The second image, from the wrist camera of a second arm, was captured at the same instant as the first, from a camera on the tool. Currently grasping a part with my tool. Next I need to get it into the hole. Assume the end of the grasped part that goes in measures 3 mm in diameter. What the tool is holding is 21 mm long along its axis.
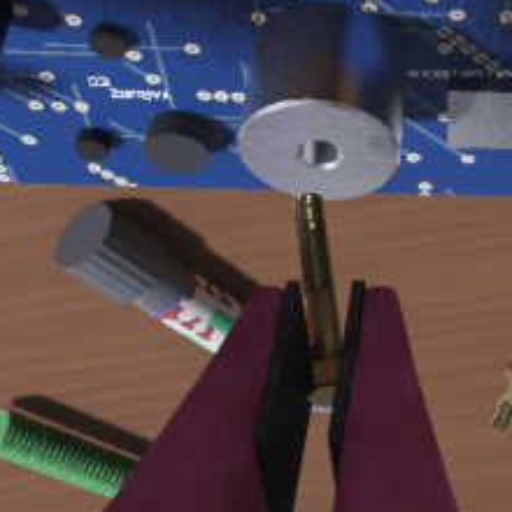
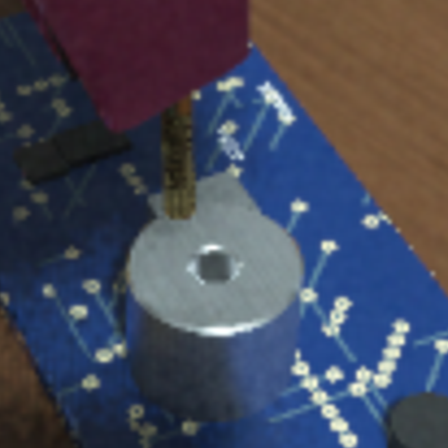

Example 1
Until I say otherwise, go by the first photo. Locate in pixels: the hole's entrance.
[318, 154]
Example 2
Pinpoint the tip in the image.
[308, 200]
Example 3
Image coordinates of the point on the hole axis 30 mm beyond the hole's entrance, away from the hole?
[285, 416]
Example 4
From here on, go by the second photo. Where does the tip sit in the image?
[179, 212]
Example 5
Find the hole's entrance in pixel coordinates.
[214, 263]
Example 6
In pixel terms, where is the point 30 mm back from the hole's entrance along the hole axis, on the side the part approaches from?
[223, 15]
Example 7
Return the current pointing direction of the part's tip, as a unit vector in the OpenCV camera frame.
[0.05, 0.76, 0.65]
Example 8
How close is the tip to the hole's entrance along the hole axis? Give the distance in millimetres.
8.5 mm
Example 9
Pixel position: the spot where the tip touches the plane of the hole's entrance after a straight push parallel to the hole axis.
[179, 275]
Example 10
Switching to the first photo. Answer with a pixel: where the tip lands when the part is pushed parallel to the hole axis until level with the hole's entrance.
[316, 133]
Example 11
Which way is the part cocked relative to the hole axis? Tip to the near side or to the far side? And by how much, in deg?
Near side, 1 deg
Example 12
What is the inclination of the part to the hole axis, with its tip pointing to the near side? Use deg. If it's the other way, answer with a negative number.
+1
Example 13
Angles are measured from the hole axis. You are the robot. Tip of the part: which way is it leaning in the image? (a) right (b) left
b
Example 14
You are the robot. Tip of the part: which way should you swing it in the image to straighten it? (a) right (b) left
a
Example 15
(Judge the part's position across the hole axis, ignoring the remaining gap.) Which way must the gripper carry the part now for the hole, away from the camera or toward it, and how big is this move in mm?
Away from the camera, 3.7 mm.
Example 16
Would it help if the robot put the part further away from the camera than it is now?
Yes
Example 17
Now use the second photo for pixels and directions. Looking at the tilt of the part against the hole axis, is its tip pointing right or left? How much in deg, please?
Right, 2 deg
